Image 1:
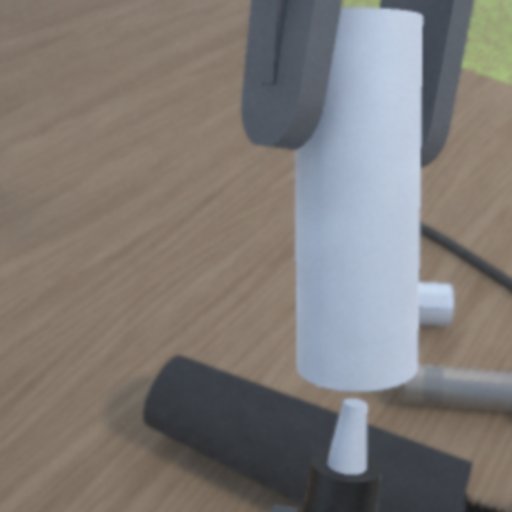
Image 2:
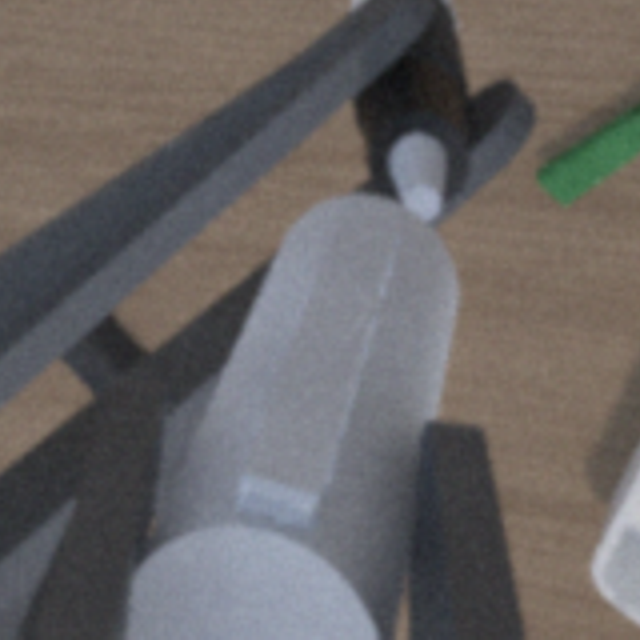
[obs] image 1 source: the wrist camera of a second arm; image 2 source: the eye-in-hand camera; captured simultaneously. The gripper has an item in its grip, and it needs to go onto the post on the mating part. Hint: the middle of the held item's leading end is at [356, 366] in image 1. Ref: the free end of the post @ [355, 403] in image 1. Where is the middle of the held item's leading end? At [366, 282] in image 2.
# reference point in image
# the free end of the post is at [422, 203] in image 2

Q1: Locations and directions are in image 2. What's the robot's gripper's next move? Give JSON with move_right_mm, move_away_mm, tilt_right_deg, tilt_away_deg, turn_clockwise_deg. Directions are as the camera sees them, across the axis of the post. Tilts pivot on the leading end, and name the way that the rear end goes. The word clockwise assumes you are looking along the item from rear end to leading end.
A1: {"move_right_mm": 6.1, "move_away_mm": -3.9, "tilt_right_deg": 9, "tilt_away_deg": 2, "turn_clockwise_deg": 0}
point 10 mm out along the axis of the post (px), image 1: [363, 340]
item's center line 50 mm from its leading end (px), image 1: [358, 21]
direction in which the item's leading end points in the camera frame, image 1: [0.00, 1.00, 0.09]
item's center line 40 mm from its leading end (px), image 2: [281, 552]
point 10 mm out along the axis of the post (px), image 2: [427, 251]
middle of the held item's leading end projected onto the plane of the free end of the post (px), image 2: [365, 243]
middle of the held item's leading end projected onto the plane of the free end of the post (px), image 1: [349, 419]

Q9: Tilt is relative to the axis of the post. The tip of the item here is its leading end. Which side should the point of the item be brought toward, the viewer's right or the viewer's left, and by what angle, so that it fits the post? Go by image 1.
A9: The viewer's left, 7.1°

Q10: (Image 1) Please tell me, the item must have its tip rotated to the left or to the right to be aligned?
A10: To the left.
